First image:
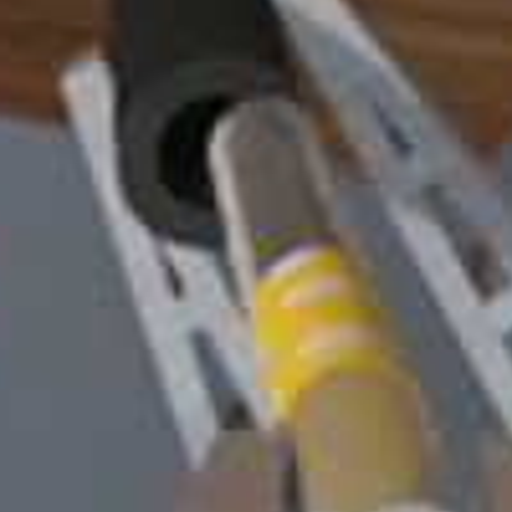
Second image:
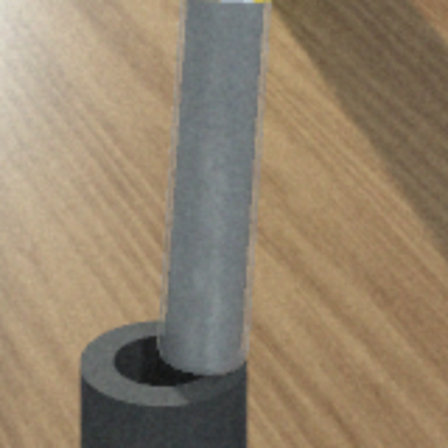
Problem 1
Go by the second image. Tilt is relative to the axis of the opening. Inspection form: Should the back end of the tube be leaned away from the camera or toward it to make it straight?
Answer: The back end should be leaned 6° toward the camera.
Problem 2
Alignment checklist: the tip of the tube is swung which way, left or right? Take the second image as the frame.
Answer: left
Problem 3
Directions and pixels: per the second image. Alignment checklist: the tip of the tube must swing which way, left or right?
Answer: right
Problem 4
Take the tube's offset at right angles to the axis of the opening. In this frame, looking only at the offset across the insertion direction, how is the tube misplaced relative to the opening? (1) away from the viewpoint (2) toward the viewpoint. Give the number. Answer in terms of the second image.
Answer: 2
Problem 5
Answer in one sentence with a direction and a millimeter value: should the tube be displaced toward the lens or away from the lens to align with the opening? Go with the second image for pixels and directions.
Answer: It should be displaced 1.3 mm away from the lens.
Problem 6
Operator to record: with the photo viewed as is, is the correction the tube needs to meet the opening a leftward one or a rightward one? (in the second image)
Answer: Leftward
